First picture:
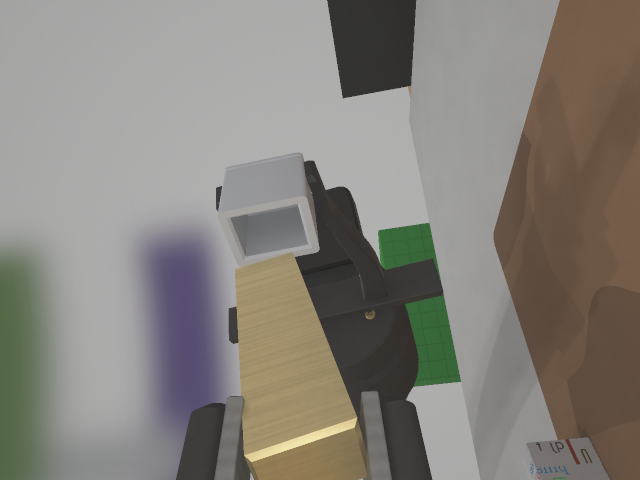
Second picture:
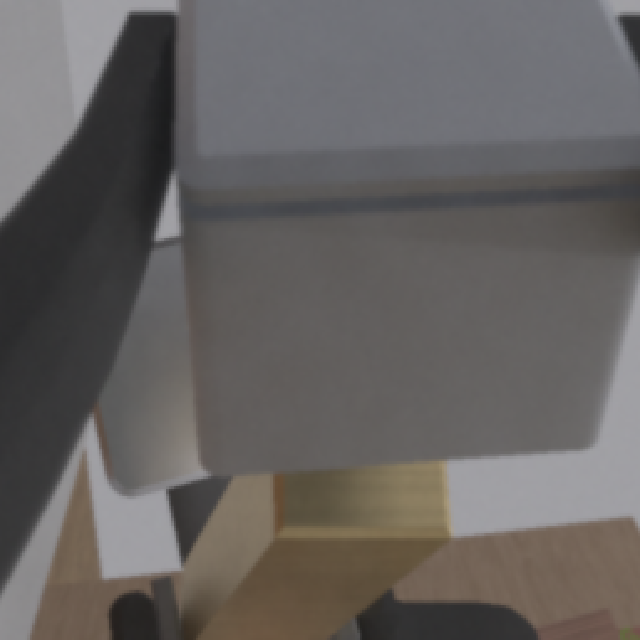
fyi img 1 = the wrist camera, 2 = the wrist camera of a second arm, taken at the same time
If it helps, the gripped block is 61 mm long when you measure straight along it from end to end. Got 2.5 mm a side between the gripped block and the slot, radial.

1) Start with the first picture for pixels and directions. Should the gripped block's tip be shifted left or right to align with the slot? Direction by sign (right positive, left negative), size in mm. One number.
0.3
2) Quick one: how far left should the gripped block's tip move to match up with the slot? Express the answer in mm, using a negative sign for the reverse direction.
-0.3
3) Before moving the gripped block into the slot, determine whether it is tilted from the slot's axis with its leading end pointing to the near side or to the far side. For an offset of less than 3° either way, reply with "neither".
Far side
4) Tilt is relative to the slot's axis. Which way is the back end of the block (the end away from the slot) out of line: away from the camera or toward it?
Toward it
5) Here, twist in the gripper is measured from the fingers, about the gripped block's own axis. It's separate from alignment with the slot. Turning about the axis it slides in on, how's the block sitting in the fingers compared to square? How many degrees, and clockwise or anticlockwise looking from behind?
12 degrees anticlockwise
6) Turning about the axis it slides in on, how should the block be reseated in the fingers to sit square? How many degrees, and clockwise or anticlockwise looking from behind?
12 degrees clockwise
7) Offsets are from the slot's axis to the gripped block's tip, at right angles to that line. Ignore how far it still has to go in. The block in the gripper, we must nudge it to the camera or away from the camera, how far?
Away from the camera, 2.8 mm.
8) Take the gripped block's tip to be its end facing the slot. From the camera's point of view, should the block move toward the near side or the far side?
Toward the far side.
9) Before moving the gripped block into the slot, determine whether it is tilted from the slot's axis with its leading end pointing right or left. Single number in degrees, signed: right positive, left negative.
-5
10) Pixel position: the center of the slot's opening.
(270, 233)
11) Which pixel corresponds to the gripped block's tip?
(269, 277)
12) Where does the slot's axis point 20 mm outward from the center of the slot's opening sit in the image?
(270, 281)
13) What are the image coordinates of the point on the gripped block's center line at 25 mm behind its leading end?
(280, 327)
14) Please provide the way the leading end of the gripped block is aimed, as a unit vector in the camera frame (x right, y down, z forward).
[-0.19, -0.35, 0.92]
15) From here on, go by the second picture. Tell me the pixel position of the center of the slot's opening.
(385, 329)
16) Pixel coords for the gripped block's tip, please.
(363, 470)
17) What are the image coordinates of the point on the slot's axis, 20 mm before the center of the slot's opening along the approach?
(373, 491)
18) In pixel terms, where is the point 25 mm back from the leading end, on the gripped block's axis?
(301, 542)
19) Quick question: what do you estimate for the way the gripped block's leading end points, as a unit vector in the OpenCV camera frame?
[0.24, -0.55, -0.80]
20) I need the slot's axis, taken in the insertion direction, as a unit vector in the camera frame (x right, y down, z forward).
[0.03, -0.78, -0.62]
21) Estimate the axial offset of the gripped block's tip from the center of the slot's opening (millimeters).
21.5
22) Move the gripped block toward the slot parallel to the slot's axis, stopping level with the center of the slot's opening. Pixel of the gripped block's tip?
(373, 298)
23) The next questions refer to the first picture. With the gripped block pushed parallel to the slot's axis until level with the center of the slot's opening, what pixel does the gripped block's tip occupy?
(269, 225)
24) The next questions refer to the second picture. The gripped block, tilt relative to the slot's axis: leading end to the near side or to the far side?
Near side
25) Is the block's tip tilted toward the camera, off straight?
Yes.
